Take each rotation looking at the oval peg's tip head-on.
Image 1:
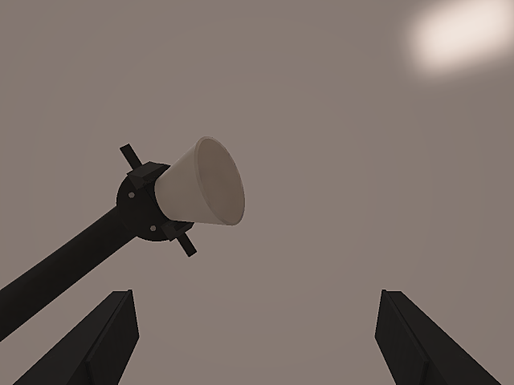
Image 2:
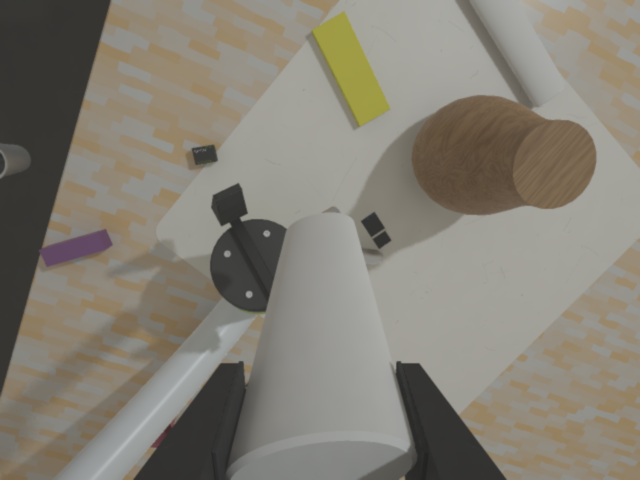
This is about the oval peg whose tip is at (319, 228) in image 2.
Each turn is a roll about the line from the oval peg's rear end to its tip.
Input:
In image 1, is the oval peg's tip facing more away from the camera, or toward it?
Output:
Toward
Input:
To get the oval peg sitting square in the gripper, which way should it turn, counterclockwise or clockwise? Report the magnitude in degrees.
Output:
Counterclockwise, 11 deg
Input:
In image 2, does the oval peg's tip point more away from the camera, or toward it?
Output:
Away
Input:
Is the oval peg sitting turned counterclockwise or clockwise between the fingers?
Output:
Clockwise
